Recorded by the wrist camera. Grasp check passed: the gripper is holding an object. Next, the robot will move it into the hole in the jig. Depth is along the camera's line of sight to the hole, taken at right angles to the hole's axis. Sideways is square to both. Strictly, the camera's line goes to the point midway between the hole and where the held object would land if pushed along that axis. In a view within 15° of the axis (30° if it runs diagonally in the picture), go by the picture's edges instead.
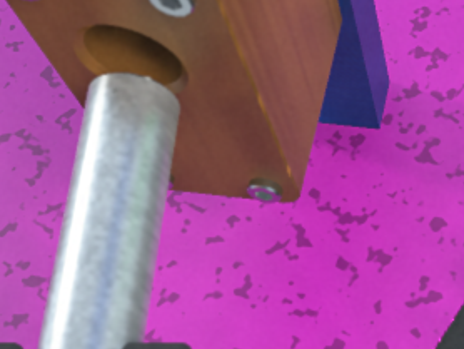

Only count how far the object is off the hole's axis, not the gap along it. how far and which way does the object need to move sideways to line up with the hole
2 mm left
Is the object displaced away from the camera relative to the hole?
Yes
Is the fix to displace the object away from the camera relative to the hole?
No
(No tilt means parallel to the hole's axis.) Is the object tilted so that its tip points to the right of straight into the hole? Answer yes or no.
no
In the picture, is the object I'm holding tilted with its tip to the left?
Yes
